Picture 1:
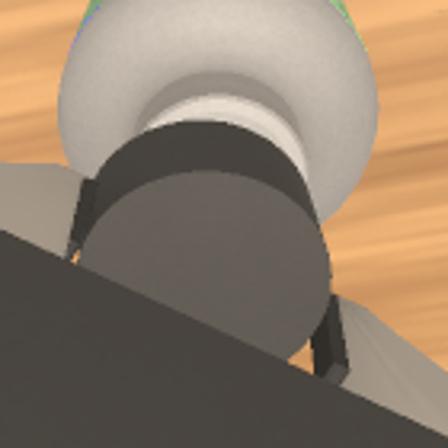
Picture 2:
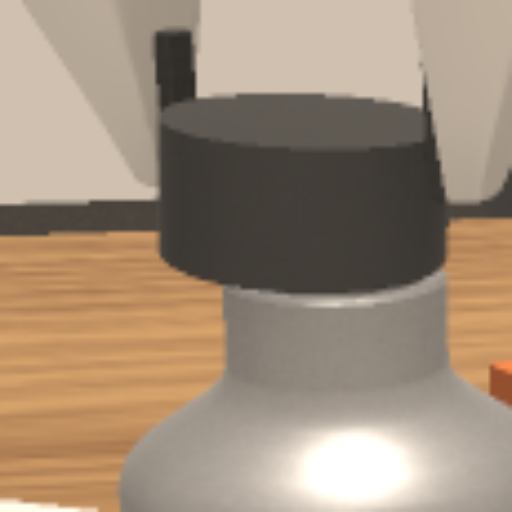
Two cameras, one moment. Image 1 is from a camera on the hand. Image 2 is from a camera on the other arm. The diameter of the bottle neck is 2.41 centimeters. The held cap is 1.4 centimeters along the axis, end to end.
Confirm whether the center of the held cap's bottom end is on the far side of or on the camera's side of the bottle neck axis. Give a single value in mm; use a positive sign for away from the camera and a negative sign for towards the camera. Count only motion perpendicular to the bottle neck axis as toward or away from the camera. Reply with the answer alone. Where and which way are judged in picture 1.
+4
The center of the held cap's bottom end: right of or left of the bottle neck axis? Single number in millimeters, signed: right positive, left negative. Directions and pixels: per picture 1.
-3
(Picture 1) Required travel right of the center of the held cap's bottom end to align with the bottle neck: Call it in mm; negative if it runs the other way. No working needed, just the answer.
+3
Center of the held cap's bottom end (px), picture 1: (197, 223)
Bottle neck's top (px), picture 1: (217, 182)
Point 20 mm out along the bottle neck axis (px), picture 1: (219, 260)
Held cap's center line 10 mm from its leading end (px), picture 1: (201, 265)
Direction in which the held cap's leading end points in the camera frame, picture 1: [0.02, -0.39, 0.92]
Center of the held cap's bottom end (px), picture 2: (304, 254)
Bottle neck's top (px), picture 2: (335, 274)
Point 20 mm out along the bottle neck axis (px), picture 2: (329, 86)
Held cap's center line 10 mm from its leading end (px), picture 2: (305, 160)
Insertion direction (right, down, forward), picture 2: [0.00, 0.95, 0.30]
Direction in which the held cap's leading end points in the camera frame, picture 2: [-0.05, 0.94, 0.34]
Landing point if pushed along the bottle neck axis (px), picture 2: (305, 284)
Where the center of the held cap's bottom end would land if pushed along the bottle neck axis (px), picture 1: (197, 212)
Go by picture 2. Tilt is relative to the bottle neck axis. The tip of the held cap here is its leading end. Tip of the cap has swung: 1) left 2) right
1
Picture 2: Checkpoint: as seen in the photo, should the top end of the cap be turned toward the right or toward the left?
left
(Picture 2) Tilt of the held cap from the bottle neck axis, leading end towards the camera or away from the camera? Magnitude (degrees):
Away, 2 deg
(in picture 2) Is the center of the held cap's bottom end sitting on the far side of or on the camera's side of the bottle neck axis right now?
Camera's side
